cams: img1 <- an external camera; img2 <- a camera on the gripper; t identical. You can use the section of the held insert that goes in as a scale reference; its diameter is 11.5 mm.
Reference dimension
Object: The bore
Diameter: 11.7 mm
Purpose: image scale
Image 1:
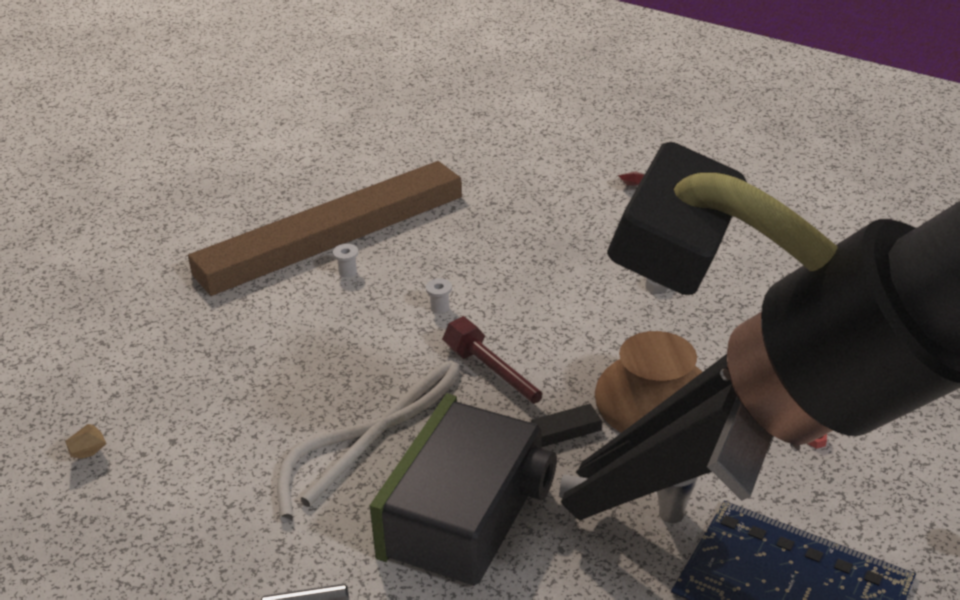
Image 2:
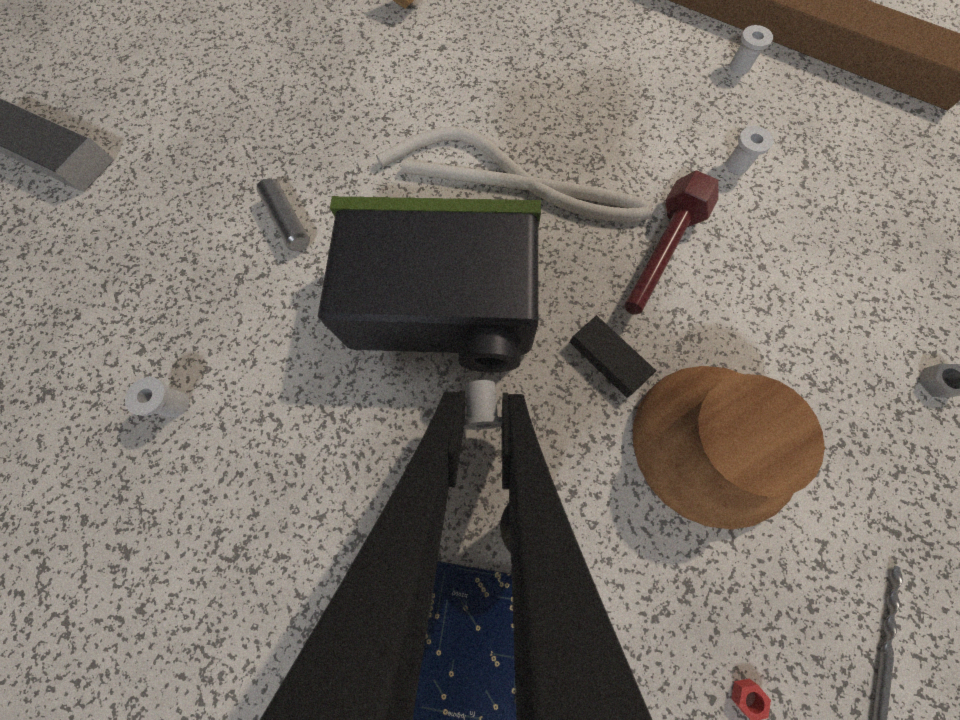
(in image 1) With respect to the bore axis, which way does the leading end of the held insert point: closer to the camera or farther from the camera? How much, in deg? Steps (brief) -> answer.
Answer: If it were straight, the held insert would be seen about 76° from end-on
It's seen about 79° from end-on
Its tail end leans 79 - 76 = 3° farther from the camera, so its leading end points closer to the camera
So: 3 deg closer
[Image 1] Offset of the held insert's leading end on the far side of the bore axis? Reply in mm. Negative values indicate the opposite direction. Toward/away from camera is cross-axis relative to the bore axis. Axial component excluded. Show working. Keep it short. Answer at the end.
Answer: Image 1: leading end at [562, 486], bore at [548, 476]
Image 2: leading end at [480, 384], bore at [489, 363]
Let g be the gap along the axis, d the offset away from image 1's camera, and s the offset downward in image 1
s ≈ 2.6 mm
In image 1 it looks 7.8 mm out along the axis: 0.97 g + 0.25 d = 7.8
In image 2 it looks -3.2 mm across the axis (right is positive): 0.69 d - 0.72 s = -3.2
Solving: g = 8.5 mm, d = -1.9 mm
So: -1.9
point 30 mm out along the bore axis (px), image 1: [606, 493]
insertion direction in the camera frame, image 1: [-0.91, -0.23, 0.34]
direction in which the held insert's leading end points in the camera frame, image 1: [-0.95, -0.14, 0.27]
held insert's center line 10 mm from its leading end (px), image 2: [482, 409]
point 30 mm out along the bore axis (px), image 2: [486, 440]
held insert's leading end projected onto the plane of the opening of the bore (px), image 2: [481, 363]
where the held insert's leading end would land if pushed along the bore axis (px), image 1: [545, 481]
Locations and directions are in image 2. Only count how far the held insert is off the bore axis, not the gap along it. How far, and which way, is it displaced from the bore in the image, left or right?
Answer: 3.2 mm left
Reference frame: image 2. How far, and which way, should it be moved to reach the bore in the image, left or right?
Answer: 3.2 mm right
